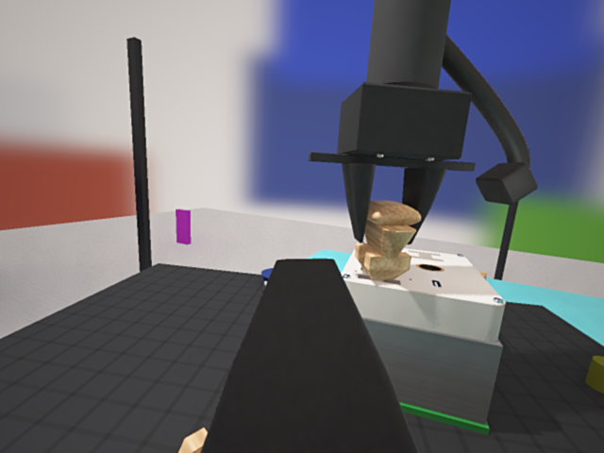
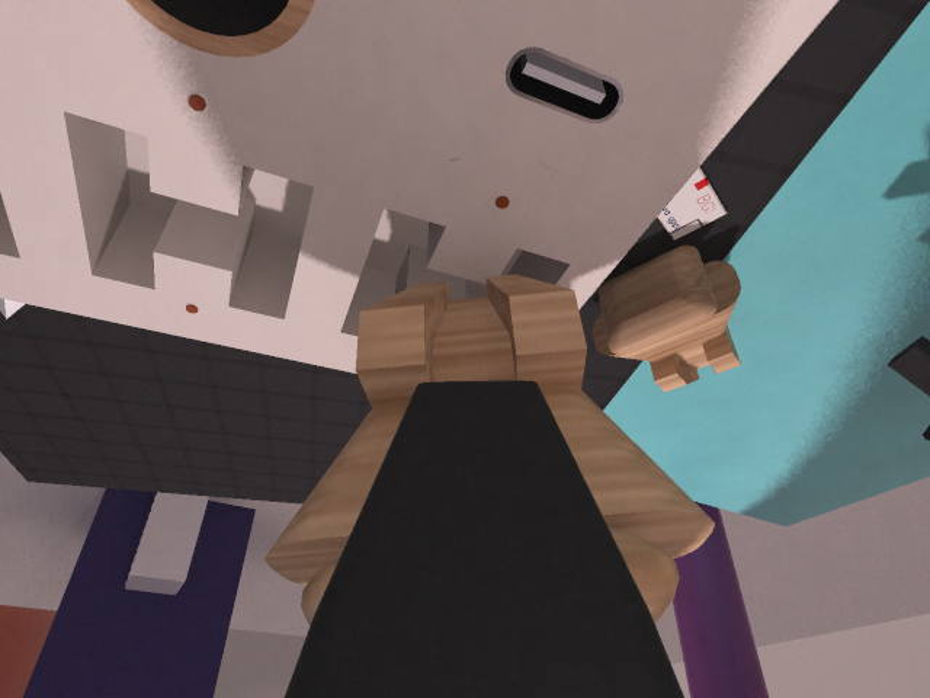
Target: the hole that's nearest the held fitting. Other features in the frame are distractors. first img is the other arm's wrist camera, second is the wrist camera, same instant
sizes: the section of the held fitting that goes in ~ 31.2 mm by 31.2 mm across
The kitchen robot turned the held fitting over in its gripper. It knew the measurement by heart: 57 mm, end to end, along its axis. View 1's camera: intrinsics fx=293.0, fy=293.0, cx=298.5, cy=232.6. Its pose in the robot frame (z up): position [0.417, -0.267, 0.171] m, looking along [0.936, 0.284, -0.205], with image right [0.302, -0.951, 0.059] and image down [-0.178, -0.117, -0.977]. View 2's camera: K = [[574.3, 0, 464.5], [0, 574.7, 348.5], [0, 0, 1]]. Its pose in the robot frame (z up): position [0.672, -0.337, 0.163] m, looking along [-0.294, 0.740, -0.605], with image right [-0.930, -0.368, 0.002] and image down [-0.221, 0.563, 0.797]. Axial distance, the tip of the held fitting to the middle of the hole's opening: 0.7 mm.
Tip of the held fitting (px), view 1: [378, 275]
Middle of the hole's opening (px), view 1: [379, 274]
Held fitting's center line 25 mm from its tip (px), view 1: [382, 245]
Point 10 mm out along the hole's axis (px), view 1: [380, 262]
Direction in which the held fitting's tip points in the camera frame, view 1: [-0.04, 0.97, 0.26]
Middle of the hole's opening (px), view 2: [447, 300]
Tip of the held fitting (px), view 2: [470, 310]
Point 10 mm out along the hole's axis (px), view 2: [446, 345]
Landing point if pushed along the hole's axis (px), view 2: [470, 307]
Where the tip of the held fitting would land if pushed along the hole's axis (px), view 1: [378, 276]

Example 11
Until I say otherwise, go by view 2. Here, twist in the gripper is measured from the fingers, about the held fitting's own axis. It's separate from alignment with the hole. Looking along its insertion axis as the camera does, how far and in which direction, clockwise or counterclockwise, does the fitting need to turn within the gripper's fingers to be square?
It needs to turn 4° clockwise in the fingers.

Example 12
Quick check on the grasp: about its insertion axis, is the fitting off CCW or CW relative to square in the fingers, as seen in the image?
CCW

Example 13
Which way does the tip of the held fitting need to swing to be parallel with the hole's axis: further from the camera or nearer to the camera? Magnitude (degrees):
1° further

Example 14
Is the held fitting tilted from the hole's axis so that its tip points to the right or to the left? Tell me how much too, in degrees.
3° left

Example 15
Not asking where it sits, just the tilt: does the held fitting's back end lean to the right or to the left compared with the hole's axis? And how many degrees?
3° right

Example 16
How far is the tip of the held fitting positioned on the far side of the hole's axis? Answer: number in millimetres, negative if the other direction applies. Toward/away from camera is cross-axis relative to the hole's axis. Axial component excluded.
2

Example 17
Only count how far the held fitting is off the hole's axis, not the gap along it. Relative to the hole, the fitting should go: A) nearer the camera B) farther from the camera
A

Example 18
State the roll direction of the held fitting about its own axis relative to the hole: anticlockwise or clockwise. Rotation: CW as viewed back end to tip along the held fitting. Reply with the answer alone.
Anticlockwise

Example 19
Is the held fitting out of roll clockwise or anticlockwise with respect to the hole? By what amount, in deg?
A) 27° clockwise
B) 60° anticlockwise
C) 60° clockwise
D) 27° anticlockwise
D

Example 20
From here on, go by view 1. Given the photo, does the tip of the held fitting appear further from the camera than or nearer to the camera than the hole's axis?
Nearer

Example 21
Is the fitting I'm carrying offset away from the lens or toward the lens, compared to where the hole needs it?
It's offset toward the lens.
